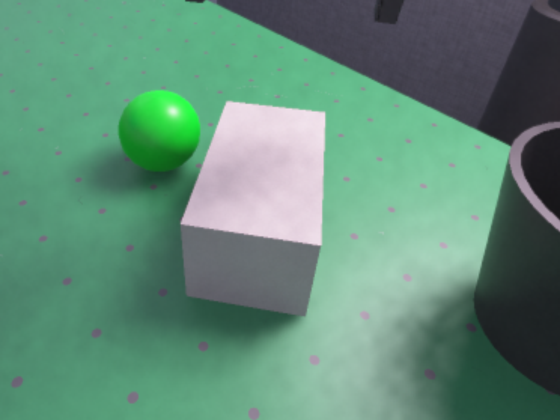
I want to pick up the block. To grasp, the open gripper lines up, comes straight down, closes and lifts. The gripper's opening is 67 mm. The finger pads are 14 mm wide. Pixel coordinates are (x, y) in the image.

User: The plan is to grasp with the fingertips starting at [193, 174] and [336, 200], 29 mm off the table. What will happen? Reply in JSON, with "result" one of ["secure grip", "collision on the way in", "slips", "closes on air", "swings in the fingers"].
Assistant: {"result": "secure grip"}
